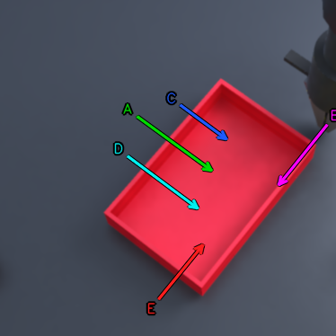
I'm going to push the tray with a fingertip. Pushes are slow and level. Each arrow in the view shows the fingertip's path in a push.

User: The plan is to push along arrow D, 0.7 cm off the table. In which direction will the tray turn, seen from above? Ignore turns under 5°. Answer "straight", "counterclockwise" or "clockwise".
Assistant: counterclockwise
